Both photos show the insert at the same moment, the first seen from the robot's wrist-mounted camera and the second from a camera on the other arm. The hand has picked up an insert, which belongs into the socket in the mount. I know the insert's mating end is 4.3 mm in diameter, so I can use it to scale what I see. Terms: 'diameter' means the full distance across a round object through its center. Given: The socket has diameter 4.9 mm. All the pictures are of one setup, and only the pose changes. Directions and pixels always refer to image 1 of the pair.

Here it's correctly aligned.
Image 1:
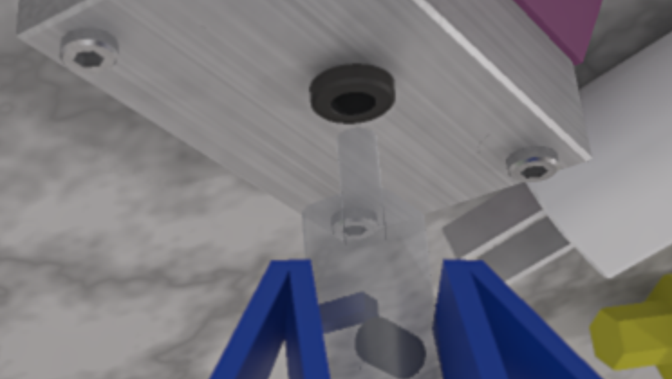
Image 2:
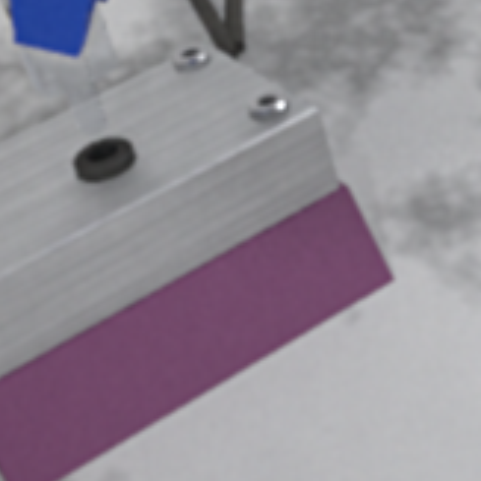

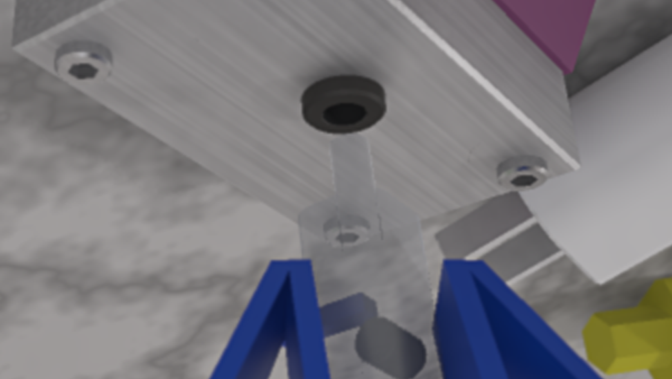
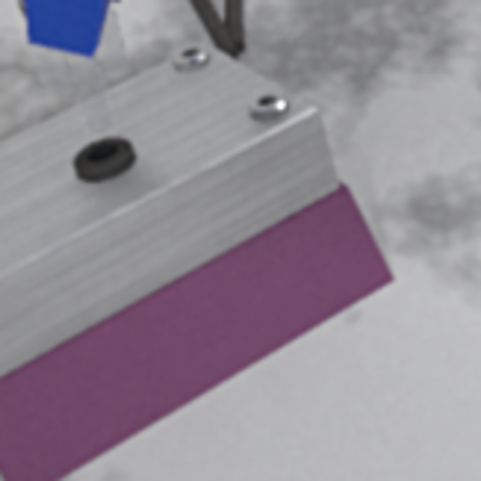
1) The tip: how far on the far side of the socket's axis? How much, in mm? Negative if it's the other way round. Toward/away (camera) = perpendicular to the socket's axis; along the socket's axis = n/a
-1.1
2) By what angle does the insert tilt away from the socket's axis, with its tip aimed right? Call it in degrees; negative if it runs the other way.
-2
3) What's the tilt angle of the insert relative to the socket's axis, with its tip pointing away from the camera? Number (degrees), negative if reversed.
+3
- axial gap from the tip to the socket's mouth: 4.4 mm

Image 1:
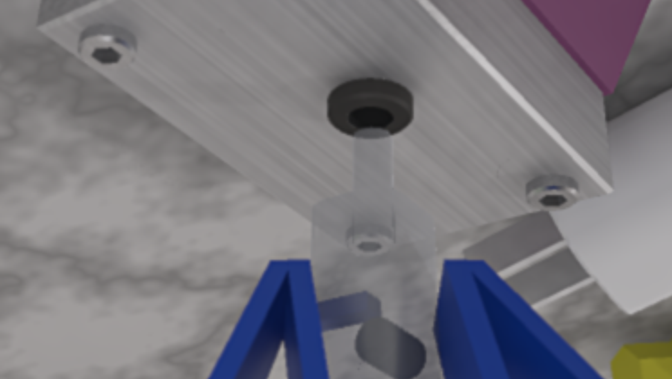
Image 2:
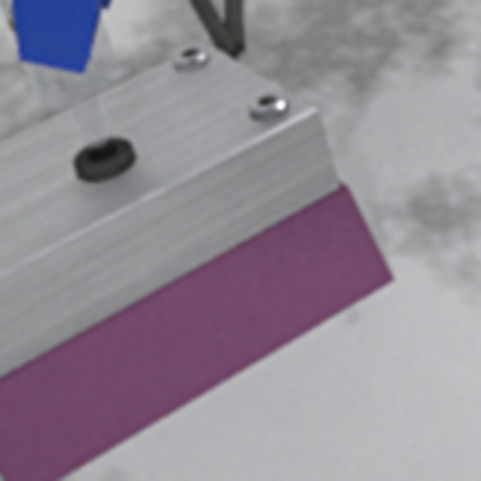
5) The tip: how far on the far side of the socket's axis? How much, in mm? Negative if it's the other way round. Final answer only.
0.0
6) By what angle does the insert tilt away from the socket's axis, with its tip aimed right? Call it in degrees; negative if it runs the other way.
-1
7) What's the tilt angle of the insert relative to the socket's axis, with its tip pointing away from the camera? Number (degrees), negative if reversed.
0
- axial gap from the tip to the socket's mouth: 2.4 mm

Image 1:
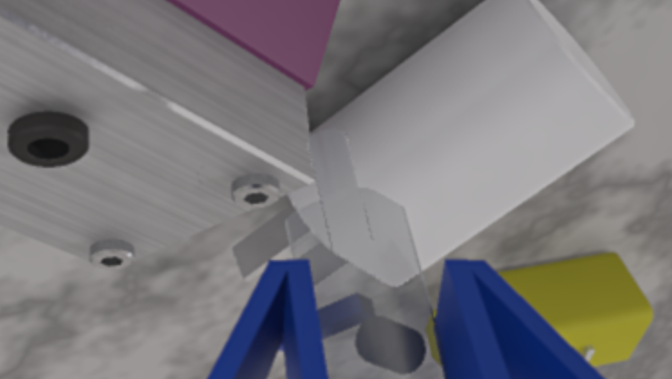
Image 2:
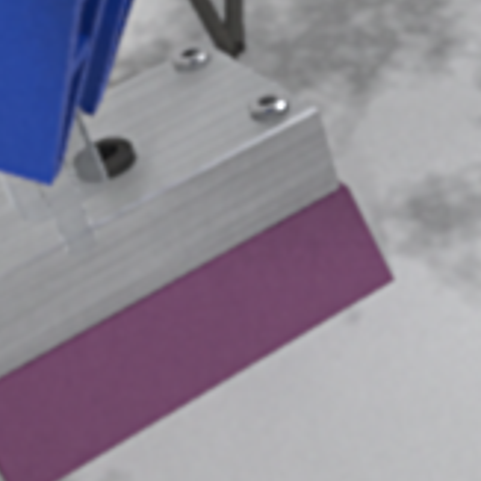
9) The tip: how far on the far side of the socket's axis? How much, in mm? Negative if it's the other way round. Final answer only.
-6.6
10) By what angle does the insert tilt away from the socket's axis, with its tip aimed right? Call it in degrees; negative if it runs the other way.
-6
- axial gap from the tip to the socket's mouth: 4.5 mm
